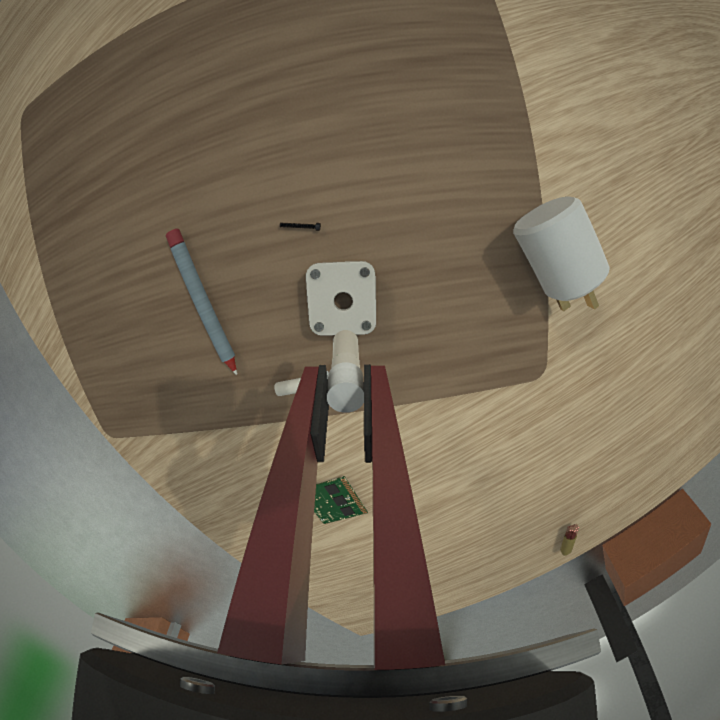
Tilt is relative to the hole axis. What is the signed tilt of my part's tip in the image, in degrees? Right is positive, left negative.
-3°

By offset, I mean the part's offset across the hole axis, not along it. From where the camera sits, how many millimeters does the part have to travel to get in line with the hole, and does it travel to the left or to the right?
5 mm, to the left

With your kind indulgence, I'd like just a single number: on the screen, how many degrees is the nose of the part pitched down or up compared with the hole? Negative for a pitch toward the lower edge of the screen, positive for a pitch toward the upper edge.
+8°

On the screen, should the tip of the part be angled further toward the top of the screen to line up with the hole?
No
